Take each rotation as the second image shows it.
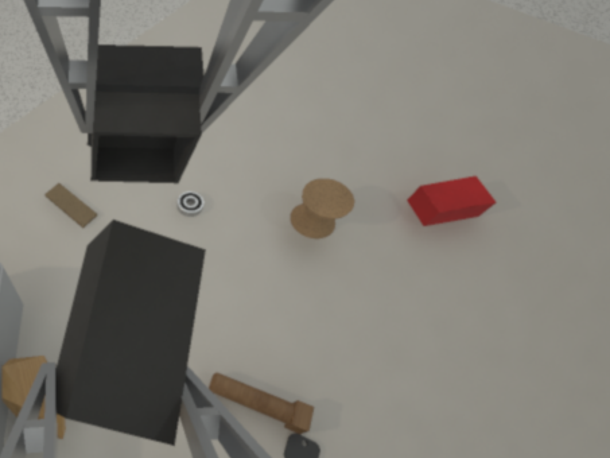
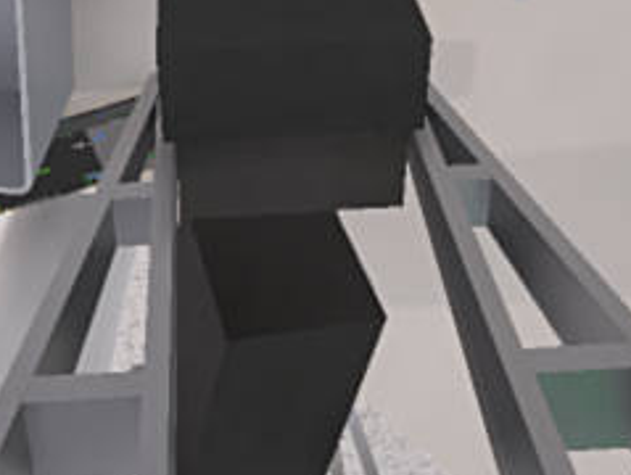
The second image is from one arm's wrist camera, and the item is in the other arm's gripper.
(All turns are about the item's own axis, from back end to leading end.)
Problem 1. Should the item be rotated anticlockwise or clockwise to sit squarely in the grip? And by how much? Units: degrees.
14° clockwise

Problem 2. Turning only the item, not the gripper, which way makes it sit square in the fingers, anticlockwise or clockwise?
Clockwise
